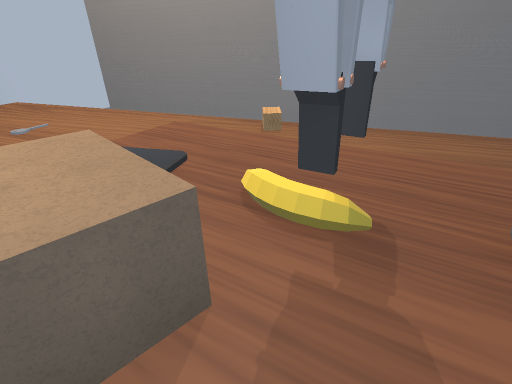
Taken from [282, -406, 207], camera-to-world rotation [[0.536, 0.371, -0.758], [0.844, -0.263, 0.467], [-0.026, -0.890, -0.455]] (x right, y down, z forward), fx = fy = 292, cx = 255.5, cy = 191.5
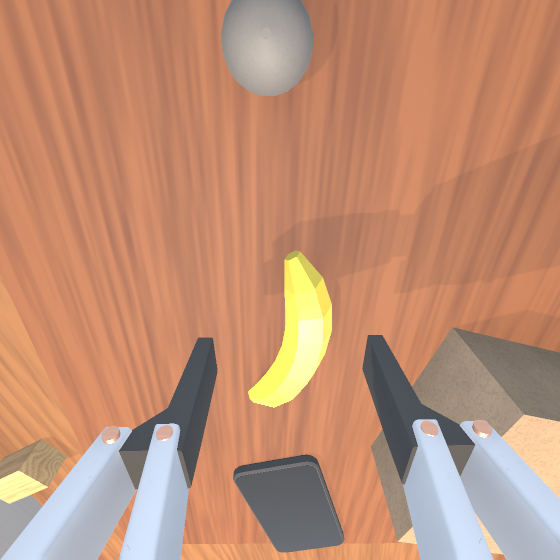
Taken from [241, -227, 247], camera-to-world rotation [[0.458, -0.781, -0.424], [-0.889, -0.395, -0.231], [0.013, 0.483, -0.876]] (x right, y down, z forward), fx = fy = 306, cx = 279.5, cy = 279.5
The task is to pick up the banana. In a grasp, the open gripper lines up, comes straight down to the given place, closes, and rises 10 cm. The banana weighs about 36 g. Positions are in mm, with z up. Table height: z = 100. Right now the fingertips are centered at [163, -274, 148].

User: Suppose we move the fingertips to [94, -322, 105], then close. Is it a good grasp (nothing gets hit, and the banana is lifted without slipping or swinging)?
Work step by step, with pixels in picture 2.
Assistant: Open fingertips: [254, 403] and [348, 402]
Their height above the table: 5 mm
Way in: a finger hits the banana at [253, 399].
Answer: No.

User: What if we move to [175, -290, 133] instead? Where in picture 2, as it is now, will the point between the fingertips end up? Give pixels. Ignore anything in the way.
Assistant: [332, 325]

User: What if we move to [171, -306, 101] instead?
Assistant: [343, 306]

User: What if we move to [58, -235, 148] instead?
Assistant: [137, 460]

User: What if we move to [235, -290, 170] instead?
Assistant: [469, 250]

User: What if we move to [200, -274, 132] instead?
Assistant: [330, 267]

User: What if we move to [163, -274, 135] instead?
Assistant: [289, 335]

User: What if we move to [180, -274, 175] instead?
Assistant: [318, 375]
